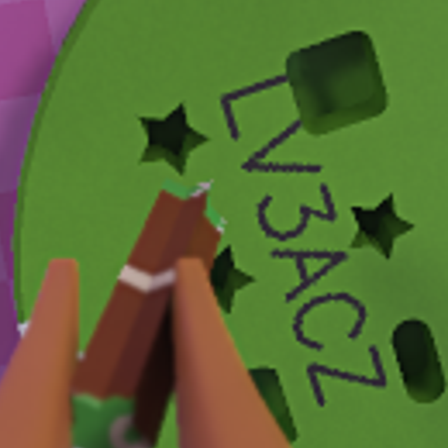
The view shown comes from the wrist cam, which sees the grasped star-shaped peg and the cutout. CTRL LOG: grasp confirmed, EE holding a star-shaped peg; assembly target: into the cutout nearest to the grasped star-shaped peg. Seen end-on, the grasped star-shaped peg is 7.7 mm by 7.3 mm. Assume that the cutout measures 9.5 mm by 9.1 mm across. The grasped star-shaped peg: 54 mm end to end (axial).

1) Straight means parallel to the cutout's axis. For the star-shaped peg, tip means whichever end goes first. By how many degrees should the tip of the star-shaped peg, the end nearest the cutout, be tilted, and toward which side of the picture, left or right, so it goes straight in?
9° to the left

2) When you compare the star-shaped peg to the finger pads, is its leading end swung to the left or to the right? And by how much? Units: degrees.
right, 9°

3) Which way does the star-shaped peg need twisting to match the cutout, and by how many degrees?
Counterclockwise, 19°

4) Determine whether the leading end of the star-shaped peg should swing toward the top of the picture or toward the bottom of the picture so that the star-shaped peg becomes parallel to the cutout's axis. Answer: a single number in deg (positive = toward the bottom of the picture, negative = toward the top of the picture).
3

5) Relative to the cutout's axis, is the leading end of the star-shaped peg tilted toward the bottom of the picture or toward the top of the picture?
up
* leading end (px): (189, 208)
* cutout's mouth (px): (170, 140)
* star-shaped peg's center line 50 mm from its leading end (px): (109, 409)
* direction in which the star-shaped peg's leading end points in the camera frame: [0.15, -0.38, 0.91]
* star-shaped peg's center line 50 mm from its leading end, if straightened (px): (217, 375)
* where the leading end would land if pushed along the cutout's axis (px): (177, 138)
